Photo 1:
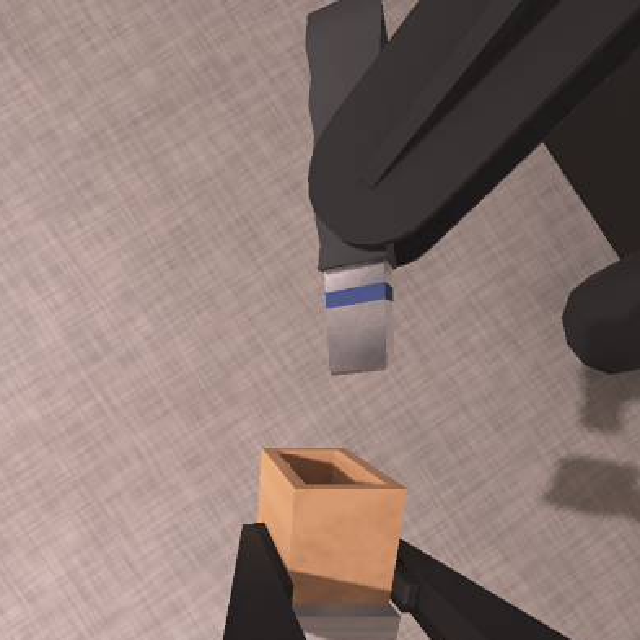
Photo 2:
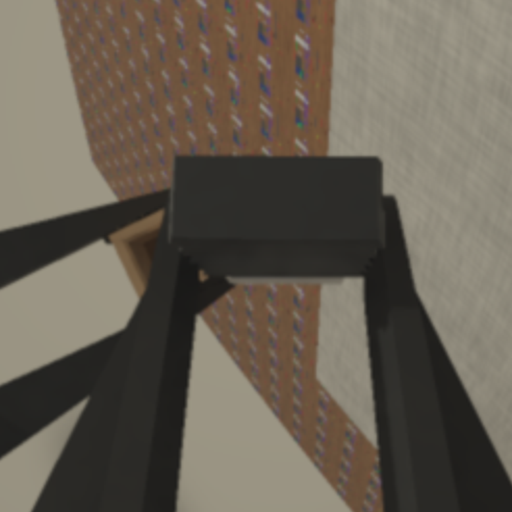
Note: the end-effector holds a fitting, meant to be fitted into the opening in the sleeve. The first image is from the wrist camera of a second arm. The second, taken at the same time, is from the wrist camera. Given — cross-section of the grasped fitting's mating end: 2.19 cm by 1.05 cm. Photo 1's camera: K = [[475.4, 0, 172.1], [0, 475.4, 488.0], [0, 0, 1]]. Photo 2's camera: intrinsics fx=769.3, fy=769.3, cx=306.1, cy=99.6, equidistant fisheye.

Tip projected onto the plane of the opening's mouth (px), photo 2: [286, 258]
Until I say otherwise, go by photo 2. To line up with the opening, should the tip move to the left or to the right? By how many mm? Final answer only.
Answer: Left, 23.1 mm
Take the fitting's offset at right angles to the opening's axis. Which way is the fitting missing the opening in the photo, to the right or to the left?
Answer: It's missing it to the right.
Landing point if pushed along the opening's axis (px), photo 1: [355, 442]
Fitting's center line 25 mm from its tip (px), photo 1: [359, 242]
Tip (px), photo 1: [364, 368]
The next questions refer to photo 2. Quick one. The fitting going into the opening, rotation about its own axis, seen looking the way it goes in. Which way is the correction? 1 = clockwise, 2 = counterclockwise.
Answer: 2
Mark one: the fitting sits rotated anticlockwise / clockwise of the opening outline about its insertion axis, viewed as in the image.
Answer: clockwise
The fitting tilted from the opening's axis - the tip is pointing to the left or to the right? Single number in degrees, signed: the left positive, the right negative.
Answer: -2
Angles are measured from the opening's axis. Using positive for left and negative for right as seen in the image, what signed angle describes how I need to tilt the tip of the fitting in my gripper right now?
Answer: 2°
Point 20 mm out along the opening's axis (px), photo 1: [334, 354]
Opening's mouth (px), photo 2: [183, 243]
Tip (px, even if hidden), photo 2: [286, 258]
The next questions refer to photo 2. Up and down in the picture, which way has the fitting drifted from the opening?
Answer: Down
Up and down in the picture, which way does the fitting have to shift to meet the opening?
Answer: Up
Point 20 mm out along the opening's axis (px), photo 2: [170, 242]
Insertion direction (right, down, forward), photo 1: [0.00, 0.95, 0.30]
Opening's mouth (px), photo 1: [323, 464]
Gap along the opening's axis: 16.5 mm
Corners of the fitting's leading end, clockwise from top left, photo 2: [235, 233], [338, 234], [338, 283], [234, 282]
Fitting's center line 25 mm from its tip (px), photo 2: [283, 239]
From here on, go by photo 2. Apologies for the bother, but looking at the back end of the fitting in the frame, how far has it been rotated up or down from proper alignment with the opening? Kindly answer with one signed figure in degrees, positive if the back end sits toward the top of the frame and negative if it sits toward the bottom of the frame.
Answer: +8°
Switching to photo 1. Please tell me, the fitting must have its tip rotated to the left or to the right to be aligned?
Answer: To the left.
